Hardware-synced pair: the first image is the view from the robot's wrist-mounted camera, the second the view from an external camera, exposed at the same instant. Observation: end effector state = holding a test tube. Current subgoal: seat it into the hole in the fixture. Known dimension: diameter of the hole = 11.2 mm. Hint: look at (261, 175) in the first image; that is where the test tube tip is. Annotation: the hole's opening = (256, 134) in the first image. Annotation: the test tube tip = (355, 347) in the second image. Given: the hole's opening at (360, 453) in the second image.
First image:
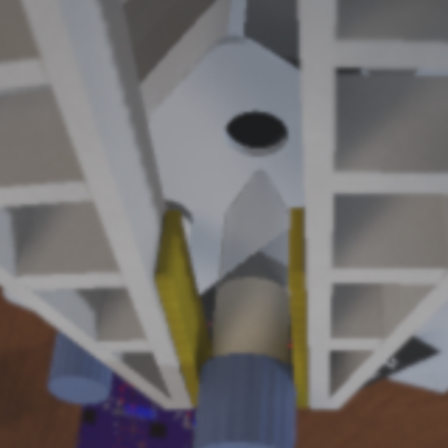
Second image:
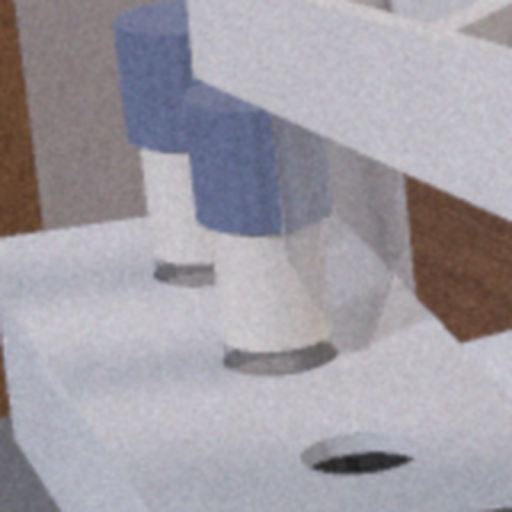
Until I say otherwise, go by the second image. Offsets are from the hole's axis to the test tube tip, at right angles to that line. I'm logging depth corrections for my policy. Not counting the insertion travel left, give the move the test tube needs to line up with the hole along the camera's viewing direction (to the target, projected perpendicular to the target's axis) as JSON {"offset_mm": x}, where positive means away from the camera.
{"offset_mm": 1.9}
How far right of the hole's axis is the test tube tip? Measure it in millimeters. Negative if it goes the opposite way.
+0.4
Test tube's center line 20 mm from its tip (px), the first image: (254, 274)
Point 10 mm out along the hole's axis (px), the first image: (254, 175)
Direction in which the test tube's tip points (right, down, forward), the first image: [0.04, -0.90, 0.43]
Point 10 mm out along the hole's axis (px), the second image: (351, 354)
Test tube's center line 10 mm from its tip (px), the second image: (344, 246)
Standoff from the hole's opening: 11.3 mm
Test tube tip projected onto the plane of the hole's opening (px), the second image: (366, 459)
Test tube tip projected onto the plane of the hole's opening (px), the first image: (263, 128)
